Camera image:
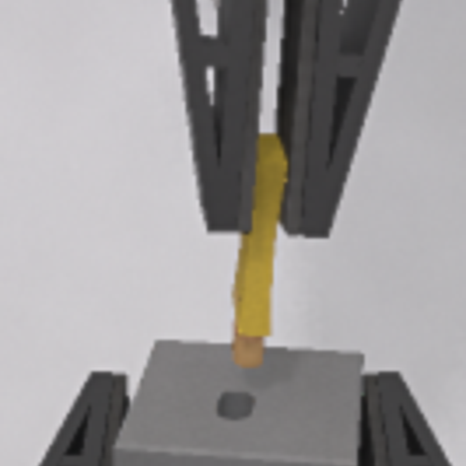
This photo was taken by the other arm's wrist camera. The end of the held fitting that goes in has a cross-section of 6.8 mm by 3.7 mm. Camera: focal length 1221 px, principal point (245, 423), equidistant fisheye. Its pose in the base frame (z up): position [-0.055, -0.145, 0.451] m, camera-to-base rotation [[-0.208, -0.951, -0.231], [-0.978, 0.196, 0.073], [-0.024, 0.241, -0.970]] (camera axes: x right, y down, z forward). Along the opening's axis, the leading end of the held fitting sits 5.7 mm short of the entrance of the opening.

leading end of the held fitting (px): (246, 356)
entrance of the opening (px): (235, 404)
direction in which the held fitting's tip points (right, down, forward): [-0.08, 0.86, 0.50]
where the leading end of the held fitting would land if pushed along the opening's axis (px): (246, 395)

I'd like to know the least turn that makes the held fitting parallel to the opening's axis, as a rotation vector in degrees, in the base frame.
[-1, -1, 4]

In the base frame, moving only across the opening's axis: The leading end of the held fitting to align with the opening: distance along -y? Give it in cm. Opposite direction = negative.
-0.14

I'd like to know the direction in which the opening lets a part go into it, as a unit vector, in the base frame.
[-0.93, 0.22, -0.29]

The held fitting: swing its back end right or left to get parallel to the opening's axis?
left

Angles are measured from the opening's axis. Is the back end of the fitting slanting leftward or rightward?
It slants rightward.

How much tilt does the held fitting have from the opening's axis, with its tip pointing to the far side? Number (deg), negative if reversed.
-1.2

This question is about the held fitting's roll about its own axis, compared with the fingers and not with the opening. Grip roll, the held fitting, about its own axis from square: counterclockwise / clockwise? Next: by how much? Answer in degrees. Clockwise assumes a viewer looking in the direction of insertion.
Hard to tell from this view: probably between 10.0° clockwise and 20.0° counterclockwise. A closer look or another angle would help.

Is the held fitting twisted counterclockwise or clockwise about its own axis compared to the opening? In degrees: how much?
Unclear from this view: somewhere between 10.0° clockwise and 21.0° counterclockwise. I'd look again from closer, or from another side.

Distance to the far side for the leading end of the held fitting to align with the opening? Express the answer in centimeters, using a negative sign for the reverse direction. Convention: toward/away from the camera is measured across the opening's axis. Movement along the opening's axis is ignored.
-0.22
